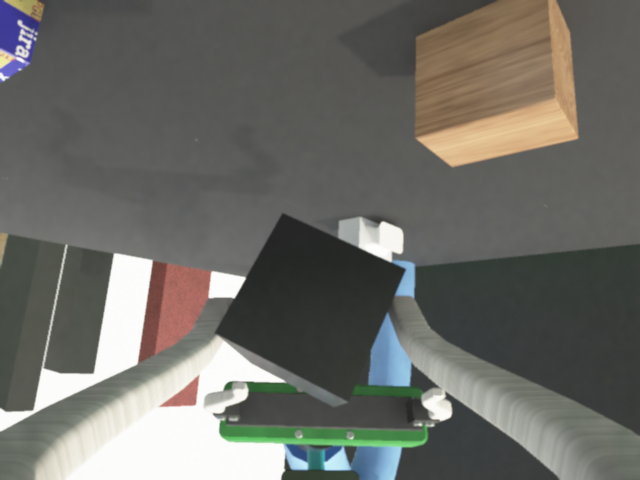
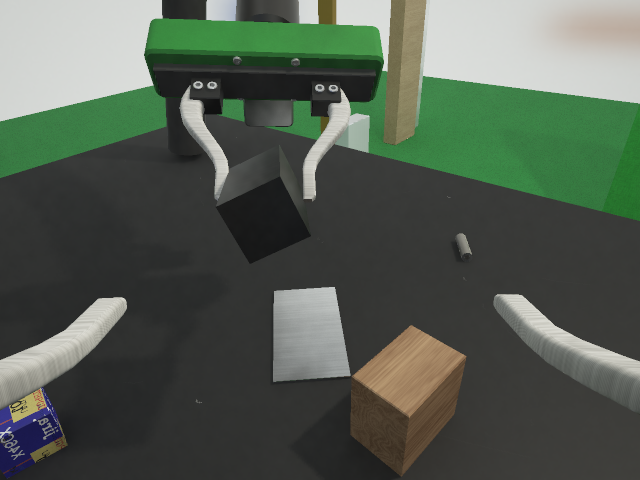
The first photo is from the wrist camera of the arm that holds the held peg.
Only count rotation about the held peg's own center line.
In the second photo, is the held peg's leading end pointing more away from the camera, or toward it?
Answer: Toward
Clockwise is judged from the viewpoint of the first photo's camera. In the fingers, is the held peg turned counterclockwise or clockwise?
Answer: Clockwise
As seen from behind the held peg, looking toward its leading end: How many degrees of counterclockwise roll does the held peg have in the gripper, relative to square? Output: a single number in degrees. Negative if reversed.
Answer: -26.7
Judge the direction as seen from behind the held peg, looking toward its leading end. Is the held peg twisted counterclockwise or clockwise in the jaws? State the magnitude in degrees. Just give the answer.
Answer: Clockwise, 26.7°
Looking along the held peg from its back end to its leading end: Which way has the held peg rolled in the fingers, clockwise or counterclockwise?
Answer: Clockwise
